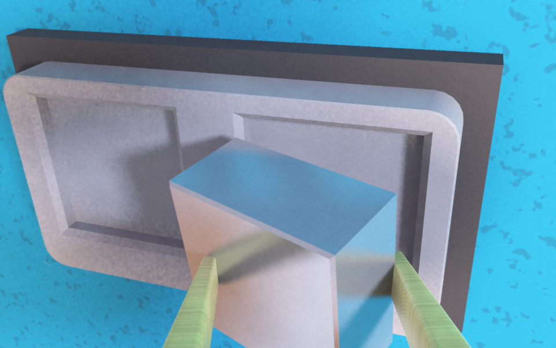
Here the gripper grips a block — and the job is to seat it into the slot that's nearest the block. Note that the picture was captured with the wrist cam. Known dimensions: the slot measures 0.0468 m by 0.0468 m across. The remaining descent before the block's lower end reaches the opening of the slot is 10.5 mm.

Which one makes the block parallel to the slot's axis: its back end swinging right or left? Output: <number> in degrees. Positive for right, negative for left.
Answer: 16
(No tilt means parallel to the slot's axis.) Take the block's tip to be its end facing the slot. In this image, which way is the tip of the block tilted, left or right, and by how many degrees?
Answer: Right, 16 degrees
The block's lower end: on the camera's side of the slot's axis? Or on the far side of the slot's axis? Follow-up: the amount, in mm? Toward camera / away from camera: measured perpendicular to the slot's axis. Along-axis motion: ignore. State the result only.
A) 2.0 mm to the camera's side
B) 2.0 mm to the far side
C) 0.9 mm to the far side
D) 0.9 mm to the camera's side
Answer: B
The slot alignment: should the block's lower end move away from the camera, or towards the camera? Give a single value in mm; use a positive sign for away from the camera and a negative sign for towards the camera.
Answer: -2.0
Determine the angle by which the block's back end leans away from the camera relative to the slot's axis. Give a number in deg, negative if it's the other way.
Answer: 14
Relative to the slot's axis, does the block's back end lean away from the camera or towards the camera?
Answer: Away
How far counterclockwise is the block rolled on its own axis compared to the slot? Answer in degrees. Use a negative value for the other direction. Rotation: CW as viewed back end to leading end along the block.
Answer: 0
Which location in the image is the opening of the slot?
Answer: (326, 209)
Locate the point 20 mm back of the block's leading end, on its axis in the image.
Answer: (265, 284)
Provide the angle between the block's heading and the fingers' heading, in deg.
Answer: 43°
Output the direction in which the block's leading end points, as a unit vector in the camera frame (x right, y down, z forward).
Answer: [0.63, -0.48, 0.61]
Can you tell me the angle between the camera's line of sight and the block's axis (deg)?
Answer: 53°
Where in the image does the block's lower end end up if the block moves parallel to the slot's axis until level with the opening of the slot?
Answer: (326, 216)
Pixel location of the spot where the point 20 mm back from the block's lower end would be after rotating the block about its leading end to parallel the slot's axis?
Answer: (291, 285)
